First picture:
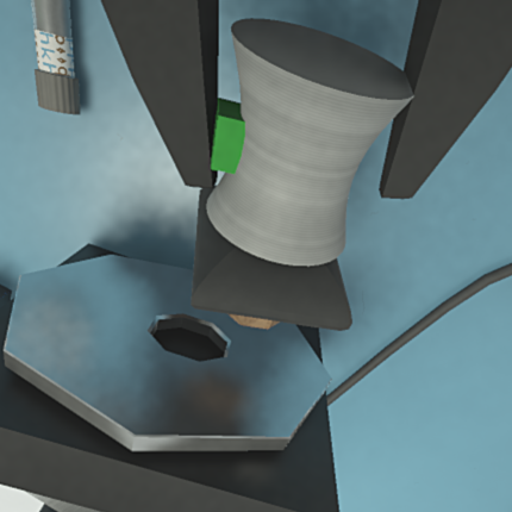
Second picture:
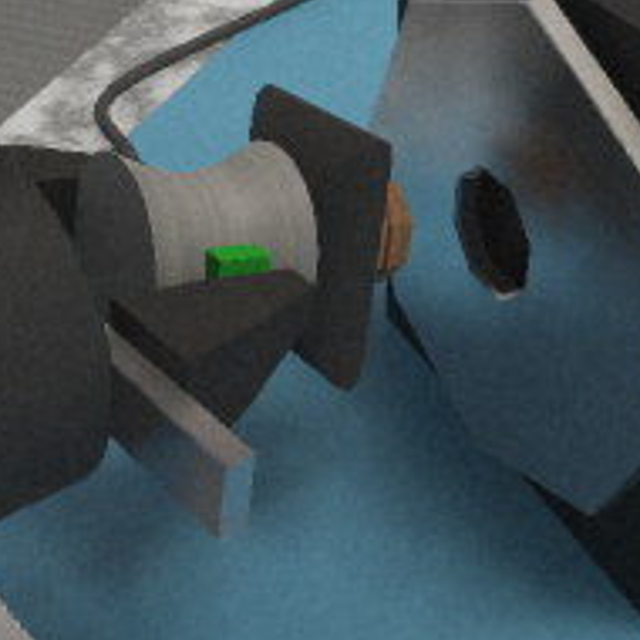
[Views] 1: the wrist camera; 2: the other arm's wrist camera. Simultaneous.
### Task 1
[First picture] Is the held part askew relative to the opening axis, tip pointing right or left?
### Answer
Right
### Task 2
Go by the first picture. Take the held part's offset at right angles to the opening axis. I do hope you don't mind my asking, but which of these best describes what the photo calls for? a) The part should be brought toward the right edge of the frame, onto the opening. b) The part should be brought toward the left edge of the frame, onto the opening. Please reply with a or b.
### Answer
b
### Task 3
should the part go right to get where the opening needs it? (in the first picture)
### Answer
no
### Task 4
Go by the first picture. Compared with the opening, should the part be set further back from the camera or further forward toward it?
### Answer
Further forward
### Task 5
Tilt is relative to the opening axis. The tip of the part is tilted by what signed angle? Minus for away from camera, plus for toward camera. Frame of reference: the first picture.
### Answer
-14.2°
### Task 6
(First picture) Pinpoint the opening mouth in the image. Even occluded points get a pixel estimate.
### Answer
(191, 335)
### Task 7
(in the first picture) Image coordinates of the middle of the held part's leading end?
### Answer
(253, 304)
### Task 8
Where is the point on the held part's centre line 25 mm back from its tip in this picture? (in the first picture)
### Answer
(273, 236)
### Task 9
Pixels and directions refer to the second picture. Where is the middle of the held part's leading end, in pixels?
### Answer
(380, 225)
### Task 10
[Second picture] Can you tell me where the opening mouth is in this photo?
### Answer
(489, 233)
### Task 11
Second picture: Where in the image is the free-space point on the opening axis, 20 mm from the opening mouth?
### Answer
(410, 259)
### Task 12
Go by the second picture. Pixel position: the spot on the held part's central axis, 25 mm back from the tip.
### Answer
(285, 235)
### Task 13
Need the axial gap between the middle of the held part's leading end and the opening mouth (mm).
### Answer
17 mm
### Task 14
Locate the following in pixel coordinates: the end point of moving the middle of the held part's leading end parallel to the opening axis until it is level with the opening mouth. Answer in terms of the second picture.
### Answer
(446, 205)
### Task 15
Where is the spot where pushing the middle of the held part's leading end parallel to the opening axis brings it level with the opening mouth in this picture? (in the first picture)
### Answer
(238, 346)
